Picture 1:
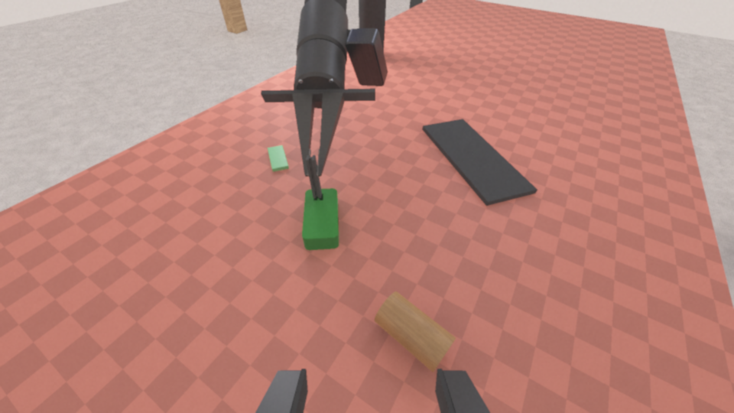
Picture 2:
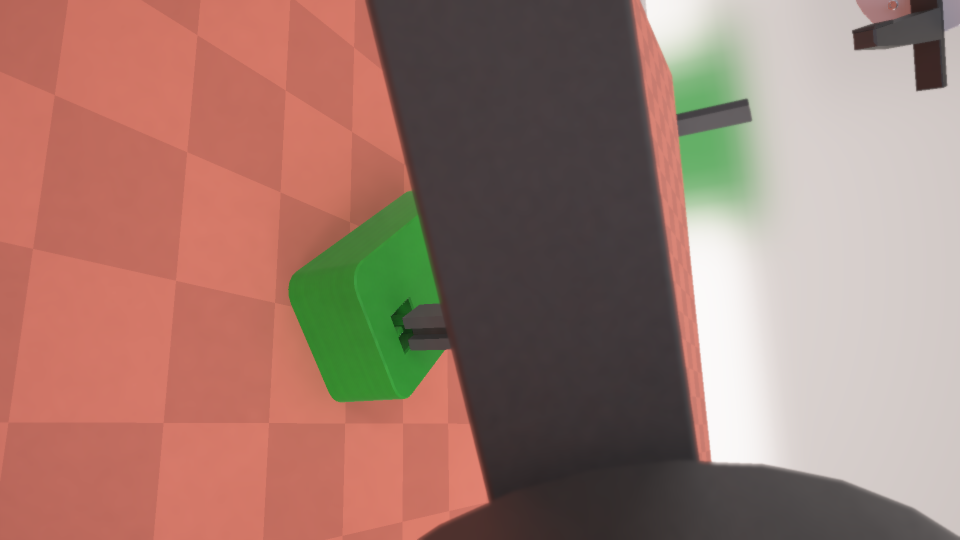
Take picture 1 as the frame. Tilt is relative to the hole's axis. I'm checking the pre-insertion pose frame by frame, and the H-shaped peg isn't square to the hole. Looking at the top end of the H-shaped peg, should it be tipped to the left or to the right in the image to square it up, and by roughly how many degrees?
To the right, about 2°
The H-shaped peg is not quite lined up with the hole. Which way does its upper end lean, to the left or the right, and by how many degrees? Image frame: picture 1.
To the left, 2°
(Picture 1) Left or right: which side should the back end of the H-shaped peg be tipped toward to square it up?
Right
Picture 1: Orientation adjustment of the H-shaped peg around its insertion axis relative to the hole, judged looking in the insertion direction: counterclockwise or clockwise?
counterclockwise
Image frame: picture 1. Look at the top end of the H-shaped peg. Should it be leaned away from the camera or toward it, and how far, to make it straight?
Toward the camera, 3 degrees
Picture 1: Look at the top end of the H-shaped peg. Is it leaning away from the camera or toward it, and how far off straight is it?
Away from the camera, 3 degrees
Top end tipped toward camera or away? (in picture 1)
away
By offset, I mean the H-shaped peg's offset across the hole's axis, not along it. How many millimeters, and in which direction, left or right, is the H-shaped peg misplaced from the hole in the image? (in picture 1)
0.7 mm, left
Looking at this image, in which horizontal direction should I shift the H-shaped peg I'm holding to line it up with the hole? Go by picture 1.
To the right.
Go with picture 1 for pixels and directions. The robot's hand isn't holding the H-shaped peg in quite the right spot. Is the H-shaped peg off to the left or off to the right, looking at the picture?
It's off to the left.
